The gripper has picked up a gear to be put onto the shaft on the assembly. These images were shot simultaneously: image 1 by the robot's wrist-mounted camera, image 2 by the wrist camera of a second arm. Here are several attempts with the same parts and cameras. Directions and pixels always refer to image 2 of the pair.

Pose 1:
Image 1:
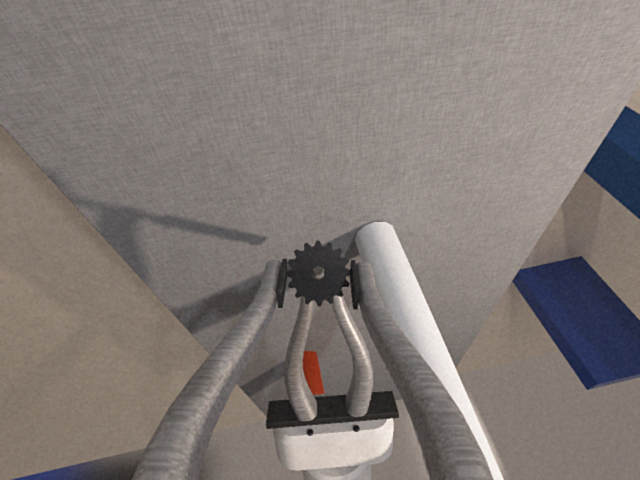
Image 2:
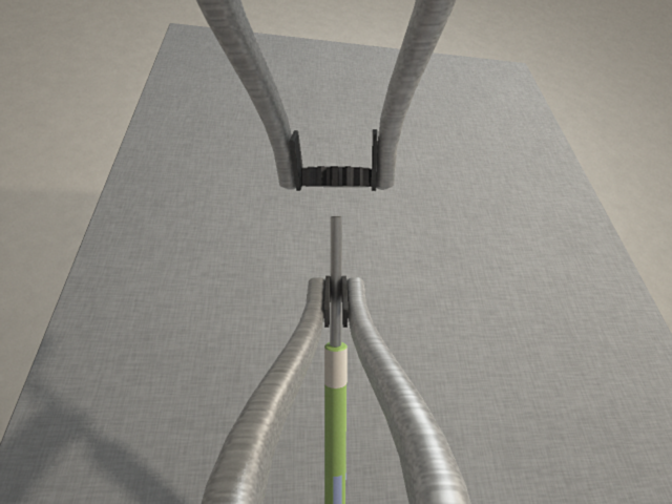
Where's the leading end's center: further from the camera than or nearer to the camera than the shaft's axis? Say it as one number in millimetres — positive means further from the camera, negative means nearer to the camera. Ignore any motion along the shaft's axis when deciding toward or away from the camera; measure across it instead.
0.2
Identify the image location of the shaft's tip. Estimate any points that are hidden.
(336, 216)
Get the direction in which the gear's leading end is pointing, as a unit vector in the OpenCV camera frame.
[-0.01, 0.99, 0.16]
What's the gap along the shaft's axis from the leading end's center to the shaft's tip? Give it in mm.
13.1 mm

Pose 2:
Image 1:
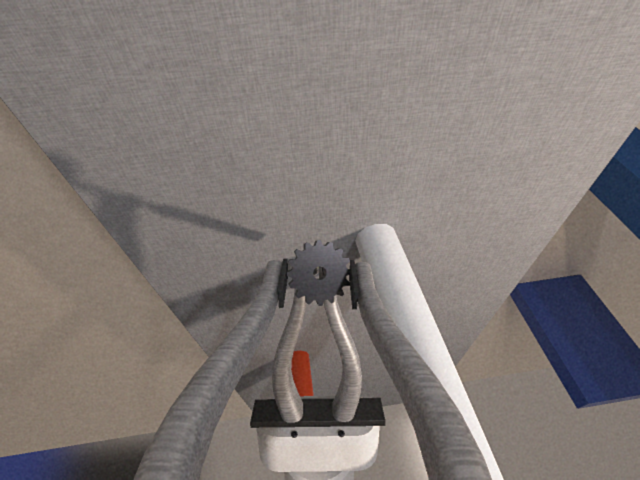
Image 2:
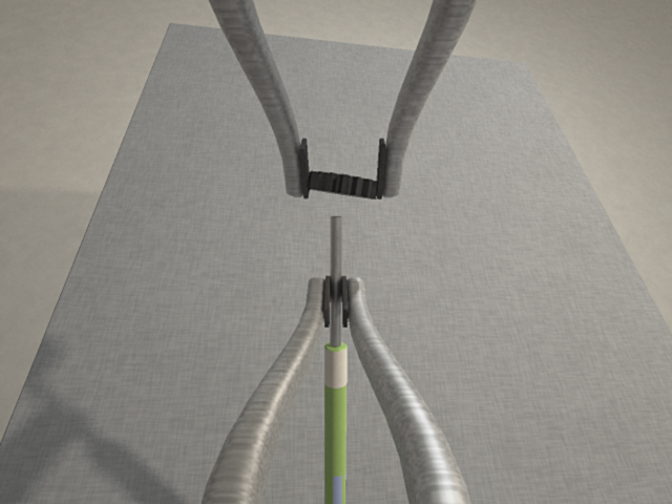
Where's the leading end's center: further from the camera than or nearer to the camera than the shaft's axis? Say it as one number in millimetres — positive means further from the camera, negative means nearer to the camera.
0.2
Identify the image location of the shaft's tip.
(336, 216)
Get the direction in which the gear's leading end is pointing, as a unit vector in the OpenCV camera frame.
[-0.15, 0.98, 0.14]
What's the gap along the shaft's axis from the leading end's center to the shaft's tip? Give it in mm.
9.7 mm

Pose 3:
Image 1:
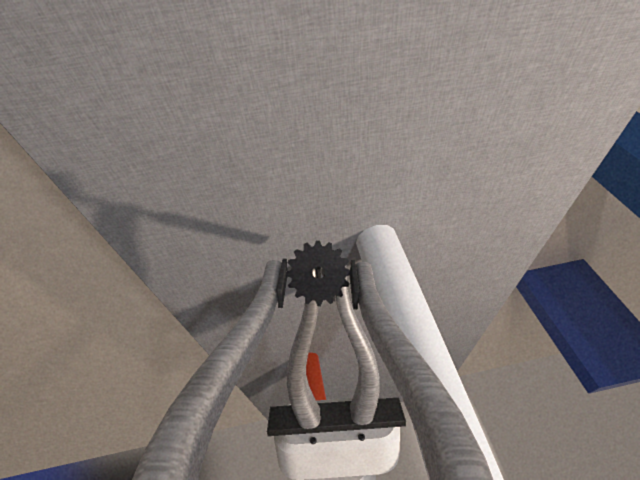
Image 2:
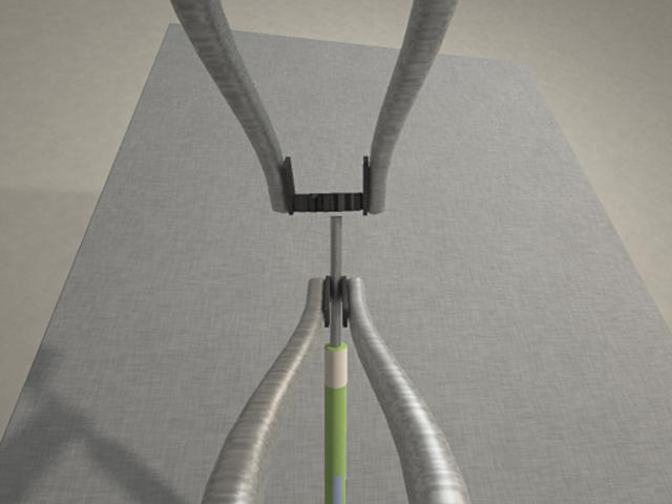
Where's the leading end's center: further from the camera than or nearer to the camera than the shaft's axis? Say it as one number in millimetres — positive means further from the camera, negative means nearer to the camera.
0.1
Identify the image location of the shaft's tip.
(336, 216)
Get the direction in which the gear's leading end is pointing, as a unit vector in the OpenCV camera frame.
[0.02, 0.99, 0.16]
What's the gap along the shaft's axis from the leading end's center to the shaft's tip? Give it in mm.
2.4 mm

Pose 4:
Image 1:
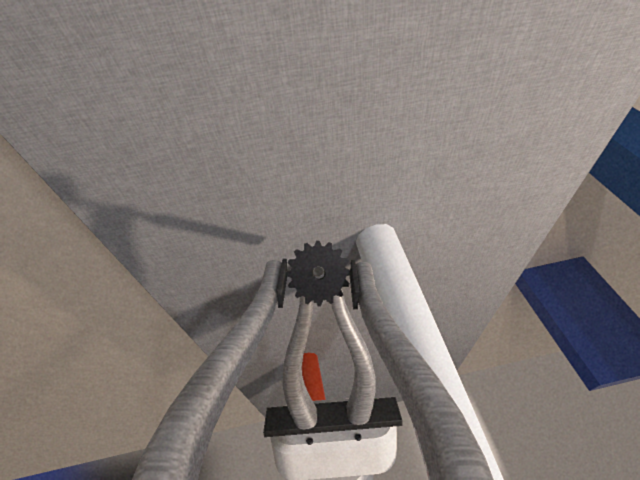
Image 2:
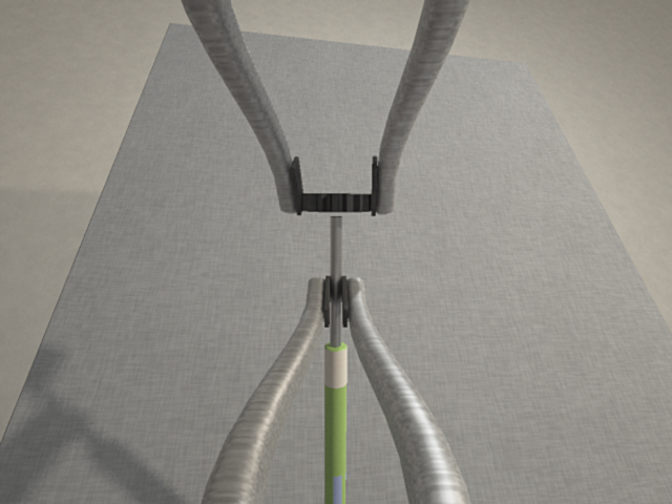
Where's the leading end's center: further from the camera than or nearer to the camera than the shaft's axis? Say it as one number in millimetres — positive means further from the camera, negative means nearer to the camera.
0.0
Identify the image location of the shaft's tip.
(336, 216)
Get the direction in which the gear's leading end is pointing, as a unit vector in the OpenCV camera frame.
[-0.01, 0.99, 0.16]
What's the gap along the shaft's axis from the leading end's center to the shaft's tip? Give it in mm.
2.2 mm
